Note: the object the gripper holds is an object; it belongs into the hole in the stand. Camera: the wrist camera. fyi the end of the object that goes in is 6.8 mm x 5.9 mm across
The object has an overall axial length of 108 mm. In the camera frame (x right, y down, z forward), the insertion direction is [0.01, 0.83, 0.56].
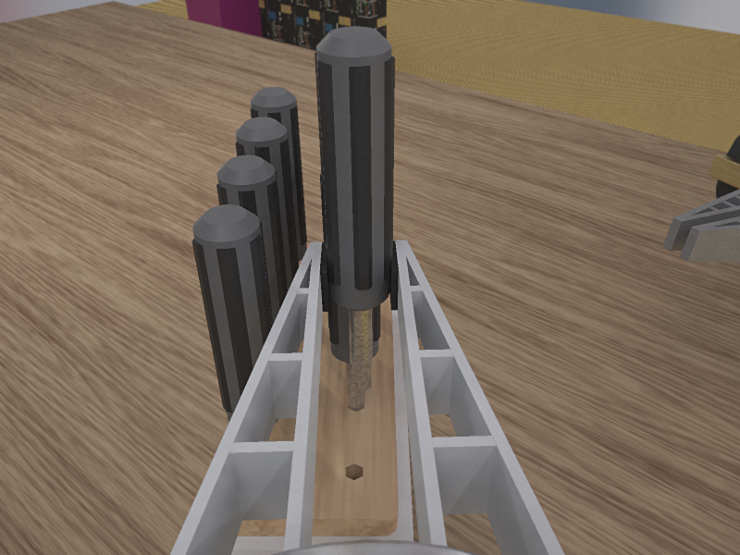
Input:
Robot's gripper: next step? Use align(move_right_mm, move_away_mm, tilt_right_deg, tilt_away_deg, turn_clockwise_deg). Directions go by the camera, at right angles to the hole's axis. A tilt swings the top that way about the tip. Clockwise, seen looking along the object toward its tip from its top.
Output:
align(-3.3, -4.3, 0, 0, 2)
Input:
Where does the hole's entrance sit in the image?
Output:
(354, 471)
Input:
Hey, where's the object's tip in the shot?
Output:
(361, 385)
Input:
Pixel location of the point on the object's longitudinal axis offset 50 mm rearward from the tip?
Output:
(358, 251)
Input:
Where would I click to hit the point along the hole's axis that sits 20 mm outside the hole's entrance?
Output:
(352, 430)
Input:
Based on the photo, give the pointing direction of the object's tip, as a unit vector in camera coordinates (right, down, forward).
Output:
[0.01, 0.83, 0.56]
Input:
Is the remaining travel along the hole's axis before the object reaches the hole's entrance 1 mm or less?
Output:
No
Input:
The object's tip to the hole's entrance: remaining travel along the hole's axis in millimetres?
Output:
35.6 mm
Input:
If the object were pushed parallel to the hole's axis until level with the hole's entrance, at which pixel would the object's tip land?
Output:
(363, 461)
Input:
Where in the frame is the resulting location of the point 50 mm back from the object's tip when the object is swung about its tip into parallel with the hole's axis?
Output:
(358, 251)
